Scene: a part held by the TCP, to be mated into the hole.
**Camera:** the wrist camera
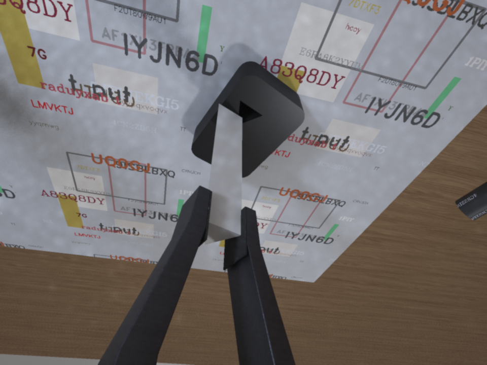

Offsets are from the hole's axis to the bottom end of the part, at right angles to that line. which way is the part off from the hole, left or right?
left
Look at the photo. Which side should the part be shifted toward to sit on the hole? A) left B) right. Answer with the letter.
B
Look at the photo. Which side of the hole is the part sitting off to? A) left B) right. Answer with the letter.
A
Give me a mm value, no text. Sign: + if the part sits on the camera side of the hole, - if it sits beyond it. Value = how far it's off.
-2.7
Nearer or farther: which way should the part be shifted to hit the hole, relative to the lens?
Nearer
